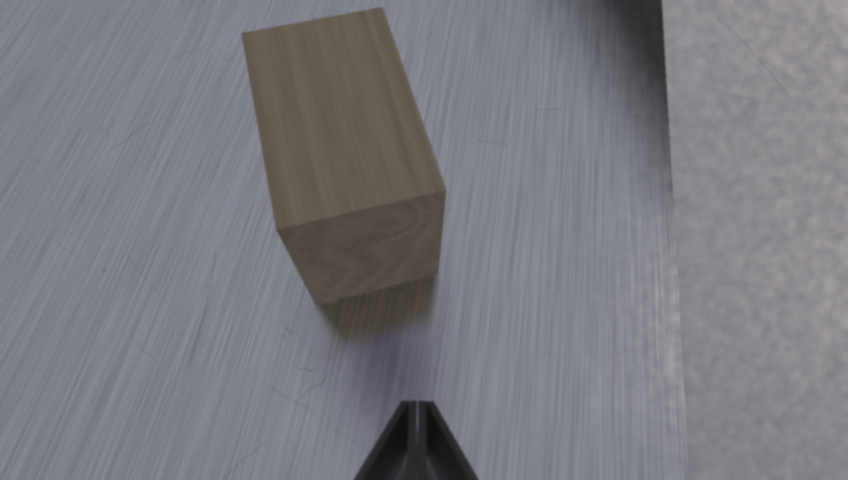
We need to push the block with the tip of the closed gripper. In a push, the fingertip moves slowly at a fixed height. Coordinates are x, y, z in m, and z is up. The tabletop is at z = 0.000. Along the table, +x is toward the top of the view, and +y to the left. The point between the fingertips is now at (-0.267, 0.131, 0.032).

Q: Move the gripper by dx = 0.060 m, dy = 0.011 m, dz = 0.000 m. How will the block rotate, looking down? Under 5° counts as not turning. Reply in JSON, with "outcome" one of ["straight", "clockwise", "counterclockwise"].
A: {"outcome": "counterclockwise"}

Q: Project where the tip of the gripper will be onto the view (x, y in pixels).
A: (376, 172)

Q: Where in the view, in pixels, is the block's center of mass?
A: (347, 163)
